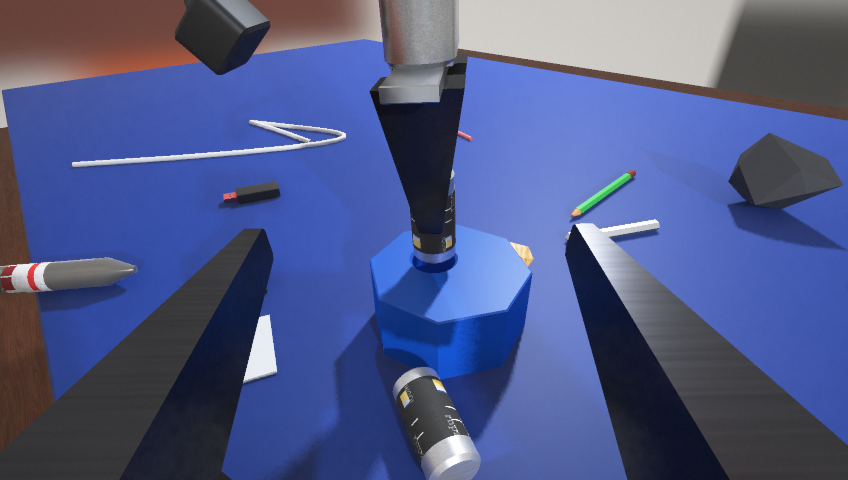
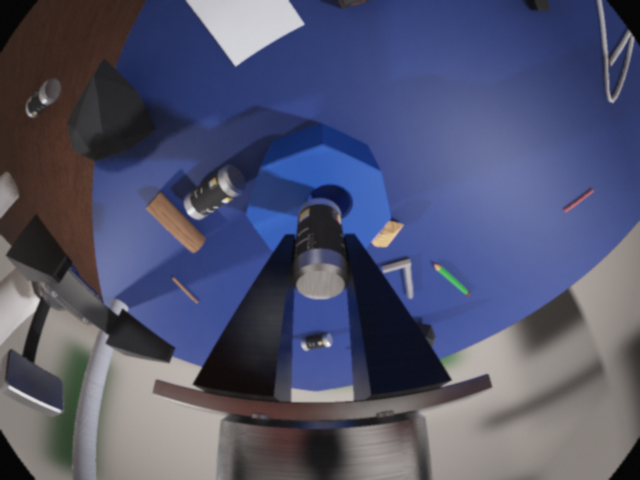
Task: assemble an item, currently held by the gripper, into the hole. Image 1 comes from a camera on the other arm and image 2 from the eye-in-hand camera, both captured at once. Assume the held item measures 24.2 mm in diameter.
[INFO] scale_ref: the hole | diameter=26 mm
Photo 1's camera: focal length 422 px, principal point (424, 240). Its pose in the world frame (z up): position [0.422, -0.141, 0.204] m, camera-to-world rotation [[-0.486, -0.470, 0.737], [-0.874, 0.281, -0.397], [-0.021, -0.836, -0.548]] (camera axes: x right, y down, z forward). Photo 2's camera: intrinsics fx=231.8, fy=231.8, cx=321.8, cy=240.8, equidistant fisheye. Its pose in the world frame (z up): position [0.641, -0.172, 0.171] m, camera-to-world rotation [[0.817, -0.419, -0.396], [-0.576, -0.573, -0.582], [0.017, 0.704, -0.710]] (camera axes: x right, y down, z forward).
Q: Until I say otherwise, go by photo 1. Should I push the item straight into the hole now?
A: No. Move the item 0.1 cm left and 0.6 cm away from the camera. Then guide it straight in.
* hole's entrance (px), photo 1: (433, 258)
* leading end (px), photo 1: (434, 253)
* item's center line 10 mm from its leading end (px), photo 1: (434, 238)
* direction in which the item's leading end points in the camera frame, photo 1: [0.06, 0.84, 0.54]
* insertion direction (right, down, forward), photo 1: [0.02, 0.84, 0.55]
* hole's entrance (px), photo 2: (329, 204)
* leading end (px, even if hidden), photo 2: (319, 214)
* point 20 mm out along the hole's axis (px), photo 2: (330, 225)
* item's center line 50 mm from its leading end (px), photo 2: (320, 284)
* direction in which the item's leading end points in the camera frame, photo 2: [-0.02, -0.68, 0.73]
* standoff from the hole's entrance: 0.8 cm
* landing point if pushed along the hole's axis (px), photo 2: (319, 205)
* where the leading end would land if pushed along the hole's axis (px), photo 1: (434, 264)
